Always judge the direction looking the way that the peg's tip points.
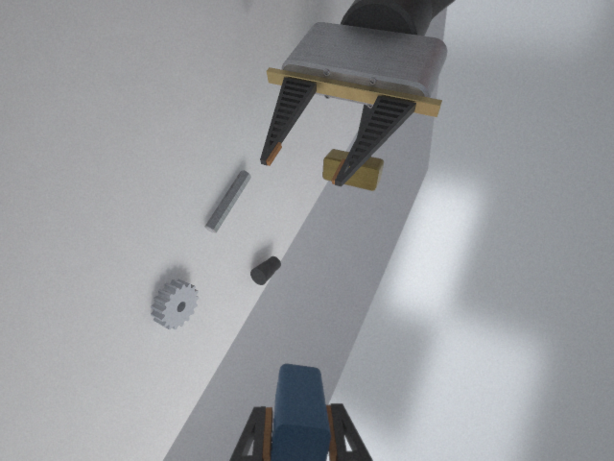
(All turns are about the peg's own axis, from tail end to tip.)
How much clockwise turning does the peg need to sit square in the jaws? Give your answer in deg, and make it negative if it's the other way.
-11
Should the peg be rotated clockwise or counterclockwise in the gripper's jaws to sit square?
counterclockwise
